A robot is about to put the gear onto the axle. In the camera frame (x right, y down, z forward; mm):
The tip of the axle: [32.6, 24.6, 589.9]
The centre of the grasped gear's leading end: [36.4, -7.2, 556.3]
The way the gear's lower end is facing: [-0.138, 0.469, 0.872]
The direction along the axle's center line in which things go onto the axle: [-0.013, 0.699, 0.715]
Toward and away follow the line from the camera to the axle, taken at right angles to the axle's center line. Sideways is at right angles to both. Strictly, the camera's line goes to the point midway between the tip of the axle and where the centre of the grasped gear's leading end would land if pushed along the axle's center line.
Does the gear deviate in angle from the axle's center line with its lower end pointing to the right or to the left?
left

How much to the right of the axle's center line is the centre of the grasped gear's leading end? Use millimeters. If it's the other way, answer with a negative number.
3.3

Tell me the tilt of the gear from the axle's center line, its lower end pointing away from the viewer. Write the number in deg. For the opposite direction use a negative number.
15

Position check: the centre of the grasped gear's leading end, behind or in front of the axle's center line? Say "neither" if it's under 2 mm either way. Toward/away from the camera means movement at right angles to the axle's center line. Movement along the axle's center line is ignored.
neither
